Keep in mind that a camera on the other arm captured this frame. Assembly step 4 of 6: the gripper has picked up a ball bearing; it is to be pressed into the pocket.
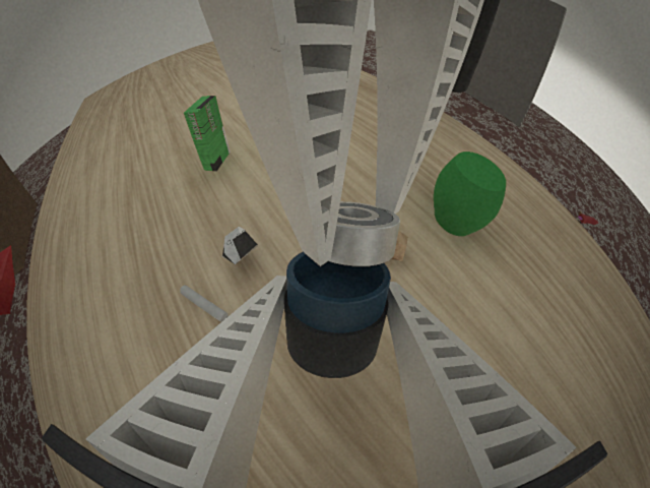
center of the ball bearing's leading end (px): (350, 245)
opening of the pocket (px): (339, 269)
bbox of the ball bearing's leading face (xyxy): [306, 230, 394, 265]
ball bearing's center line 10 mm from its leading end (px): (353, 219)
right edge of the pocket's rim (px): (383, 273)
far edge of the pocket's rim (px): (341, 248)
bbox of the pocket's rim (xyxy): [293, 247, 383, 297]
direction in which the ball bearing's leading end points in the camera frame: [-0.07, 0.92, 0.39]
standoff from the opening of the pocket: 8.2 mm
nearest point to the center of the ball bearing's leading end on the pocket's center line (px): (340, 249)
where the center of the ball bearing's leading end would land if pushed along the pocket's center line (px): (348, 264)
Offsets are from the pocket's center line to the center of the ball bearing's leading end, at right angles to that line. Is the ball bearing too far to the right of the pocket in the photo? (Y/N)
Y
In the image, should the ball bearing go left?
Yes
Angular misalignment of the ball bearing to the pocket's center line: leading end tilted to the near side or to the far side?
near side
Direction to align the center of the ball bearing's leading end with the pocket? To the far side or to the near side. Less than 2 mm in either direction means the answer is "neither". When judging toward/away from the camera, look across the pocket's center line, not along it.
near side
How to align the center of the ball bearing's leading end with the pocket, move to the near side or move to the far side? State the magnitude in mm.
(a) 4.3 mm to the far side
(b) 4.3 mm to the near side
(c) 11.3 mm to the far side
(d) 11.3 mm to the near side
b
